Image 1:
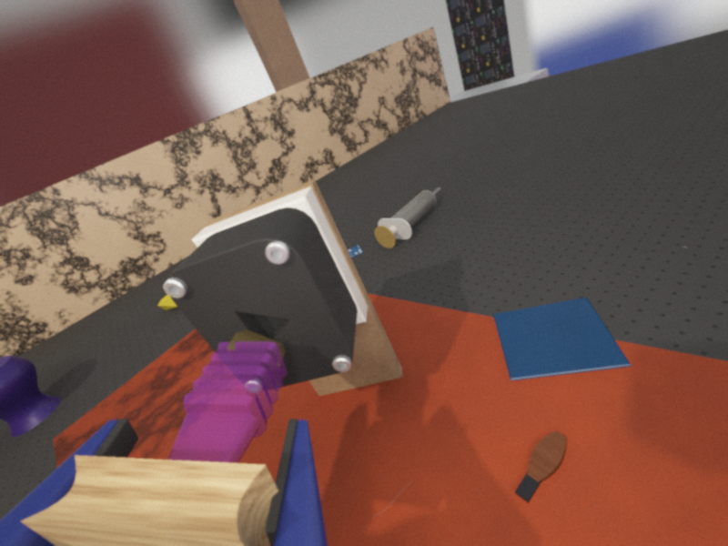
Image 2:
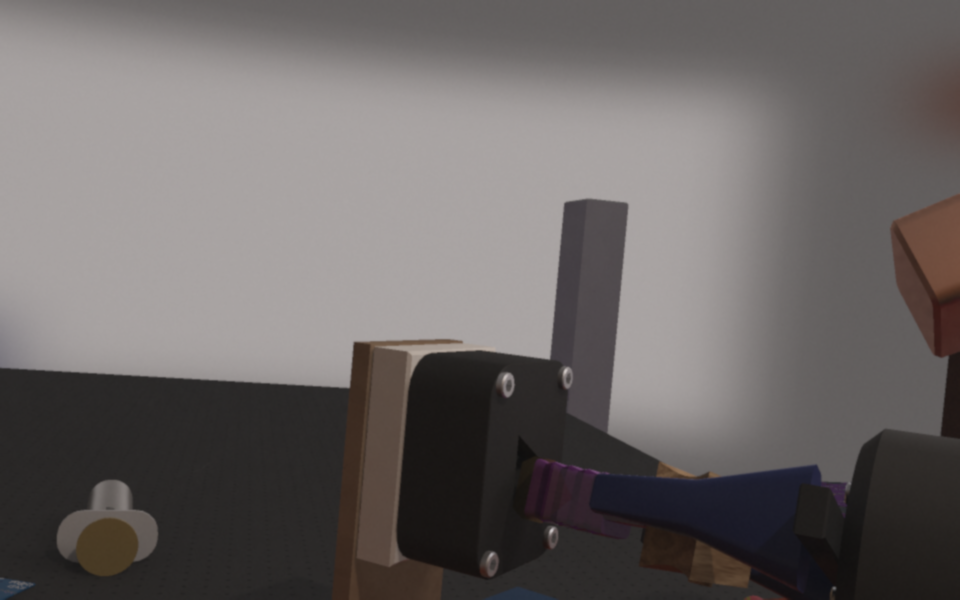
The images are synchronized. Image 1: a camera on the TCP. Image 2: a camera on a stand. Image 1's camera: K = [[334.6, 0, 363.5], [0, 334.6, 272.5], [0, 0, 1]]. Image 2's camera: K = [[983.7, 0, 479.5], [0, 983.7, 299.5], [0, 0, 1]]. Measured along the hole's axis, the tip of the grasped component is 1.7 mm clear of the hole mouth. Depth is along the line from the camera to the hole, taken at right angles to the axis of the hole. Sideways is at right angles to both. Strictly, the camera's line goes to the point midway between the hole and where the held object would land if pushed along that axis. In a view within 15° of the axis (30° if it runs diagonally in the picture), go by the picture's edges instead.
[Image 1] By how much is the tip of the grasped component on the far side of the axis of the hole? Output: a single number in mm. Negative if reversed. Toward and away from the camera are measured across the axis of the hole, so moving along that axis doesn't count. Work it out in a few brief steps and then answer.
Image 1: leading end at (261, 343), hole at (262, 327)
Image 2: leading end at (523, 486), hole at (524, 466)
Let g be the gap along the axis, d the offset away from image 1's camera, and s the offset to the right in image 1
s ≈ 1.9 mm
In image 1 it looks 5.1 mm out along the axis: 0.7 g + 0.71 d - 0.01 s = 5.1
In image 2 it looks 0.8 mm out along the axis: 0.9 g - 0.25 d + 0.36 s = 0.8
Solving: g = 1.7 mm, d = 5.6 mm
Answer: 5.6
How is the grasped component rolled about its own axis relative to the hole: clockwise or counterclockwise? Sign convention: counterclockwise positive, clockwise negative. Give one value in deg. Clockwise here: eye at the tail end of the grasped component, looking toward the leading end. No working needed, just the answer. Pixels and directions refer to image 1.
-15
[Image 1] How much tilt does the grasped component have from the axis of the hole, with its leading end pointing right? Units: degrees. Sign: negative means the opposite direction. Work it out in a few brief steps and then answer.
Leading end at (261, 343)
50 mm back along its center line: (183, 499)
If it were straight, that would be at (194, 498)
The difference has a component of 9.8 px left
At about 4.55 px/mm, that's 9.8 / 4.55 = 2.2 mm
Its tail end leans asin(2.2 / 50) = 3° that way, so its leading end points right
Answer: 3
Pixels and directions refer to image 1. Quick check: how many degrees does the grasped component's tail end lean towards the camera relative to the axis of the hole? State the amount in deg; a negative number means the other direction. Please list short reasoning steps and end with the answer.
Leading end at (261, 343)
50 mm back along its center line: (183, 499)
If it were straight, that would be at (194, 498)
The difference has a component of 4.7 px farther from the camera
At about 2.05 px/mm, that's 4.7 / 2.05 = 2.3 mm
Its tail end leans asin(2.3 / 50) = 3° that way, so its leading end points closer to the camera
Answer: -3
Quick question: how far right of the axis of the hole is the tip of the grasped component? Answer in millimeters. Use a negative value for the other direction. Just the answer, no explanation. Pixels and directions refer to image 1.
1.9
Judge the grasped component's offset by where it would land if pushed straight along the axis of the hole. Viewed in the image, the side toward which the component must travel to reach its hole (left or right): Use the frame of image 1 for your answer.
Left
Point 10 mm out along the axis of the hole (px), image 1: (253, 347)
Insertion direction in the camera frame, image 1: [0.04, -0.52, 0.85]
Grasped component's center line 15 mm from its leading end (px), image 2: (570, 496)
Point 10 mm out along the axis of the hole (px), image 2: (556, 472)
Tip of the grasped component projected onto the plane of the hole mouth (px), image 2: (518, 485)
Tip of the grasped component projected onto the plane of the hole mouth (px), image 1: (263, 339)
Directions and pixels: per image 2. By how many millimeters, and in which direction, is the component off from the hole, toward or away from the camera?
1.6 mm toward the camera
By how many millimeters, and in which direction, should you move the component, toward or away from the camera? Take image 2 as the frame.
1.6 mm away from the camera
